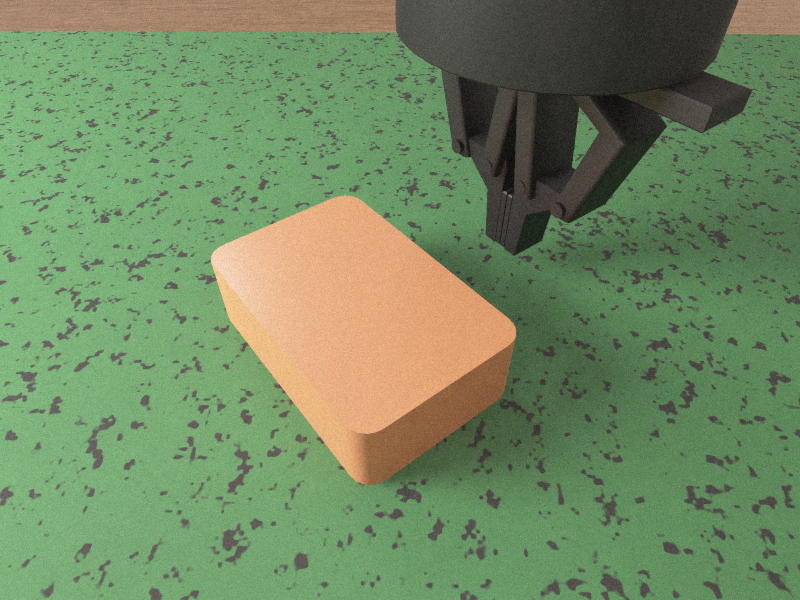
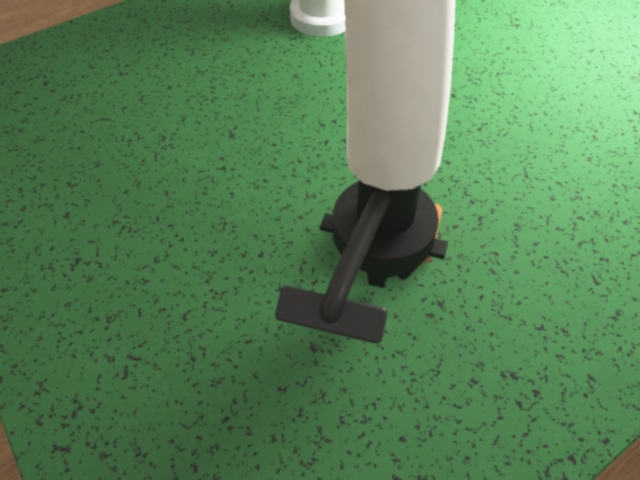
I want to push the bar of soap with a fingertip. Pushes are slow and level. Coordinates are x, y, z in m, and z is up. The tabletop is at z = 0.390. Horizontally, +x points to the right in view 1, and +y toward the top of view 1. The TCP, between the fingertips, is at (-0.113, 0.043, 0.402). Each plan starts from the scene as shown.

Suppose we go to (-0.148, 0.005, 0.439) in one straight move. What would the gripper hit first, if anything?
Nothing

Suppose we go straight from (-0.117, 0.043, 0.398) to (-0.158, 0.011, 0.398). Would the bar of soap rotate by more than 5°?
No

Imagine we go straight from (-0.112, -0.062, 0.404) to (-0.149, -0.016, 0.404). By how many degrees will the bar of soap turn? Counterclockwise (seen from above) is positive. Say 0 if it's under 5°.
0

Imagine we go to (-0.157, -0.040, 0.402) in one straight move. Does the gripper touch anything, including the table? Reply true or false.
true

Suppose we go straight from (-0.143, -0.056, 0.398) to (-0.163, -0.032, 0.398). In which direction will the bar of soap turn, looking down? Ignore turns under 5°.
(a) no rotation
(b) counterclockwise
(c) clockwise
c

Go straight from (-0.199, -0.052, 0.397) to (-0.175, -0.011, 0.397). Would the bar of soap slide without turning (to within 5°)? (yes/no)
yes

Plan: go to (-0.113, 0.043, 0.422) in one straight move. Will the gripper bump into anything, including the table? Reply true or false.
false

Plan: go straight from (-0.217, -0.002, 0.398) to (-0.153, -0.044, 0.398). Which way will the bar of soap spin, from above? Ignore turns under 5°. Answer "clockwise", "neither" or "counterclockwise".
counterclockwise

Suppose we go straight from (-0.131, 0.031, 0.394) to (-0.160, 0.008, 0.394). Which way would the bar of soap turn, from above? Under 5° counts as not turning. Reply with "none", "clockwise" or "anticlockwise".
none

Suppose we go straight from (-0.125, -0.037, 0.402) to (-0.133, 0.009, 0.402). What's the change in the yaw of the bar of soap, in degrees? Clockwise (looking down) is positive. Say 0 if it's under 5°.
-29

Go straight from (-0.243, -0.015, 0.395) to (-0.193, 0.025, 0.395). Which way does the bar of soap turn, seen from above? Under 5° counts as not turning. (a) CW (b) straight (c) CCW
a

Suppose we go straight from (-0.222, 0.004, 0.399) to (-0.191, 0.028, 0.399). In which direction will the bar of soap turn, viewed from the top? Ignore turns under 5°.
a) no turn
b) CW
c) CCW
b

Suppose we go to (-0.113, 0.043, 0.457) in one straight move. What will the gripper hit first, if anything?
Nothing
